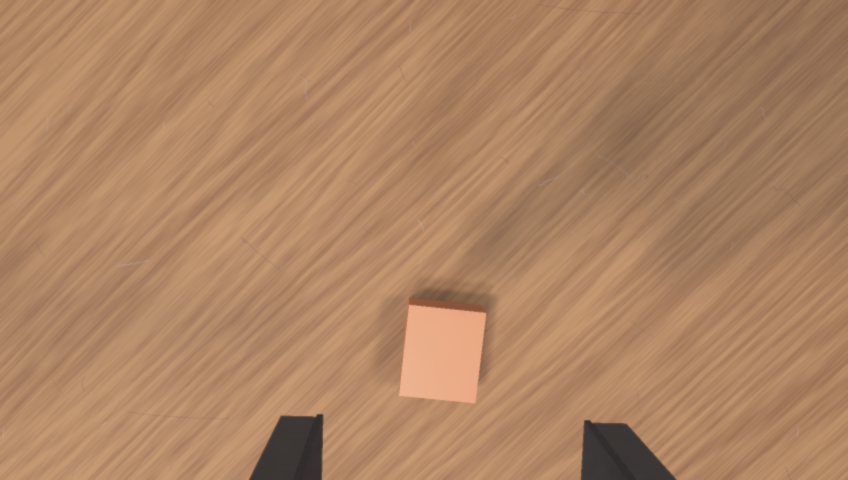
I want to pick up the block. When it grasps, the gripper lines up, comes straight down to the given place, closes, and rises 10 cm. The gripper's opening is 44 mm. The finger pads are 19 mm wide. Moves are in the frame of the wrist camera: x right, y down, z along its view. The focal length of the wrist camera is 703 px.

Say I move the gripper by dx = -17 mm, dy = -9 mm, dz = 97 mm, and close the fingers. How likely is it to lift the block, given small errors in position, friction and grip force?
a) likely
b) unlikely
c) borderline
b

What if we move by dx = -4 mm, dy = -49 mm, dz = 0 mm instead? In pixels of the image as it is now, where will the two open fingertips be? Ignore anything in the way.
[296, 178] and [555, 187]

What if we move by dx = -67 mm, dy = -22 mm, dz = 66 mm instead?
[102, 304] and [270, 309]

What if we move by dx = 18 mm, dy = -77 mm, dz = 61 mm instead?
[428, 91] and [599, 98]

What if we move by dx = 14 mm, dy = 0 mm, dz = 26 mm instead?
[407, 427] and [618, 431]

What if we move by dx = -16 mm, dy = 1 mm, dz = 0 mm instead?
[228, 473] and [487, 478]
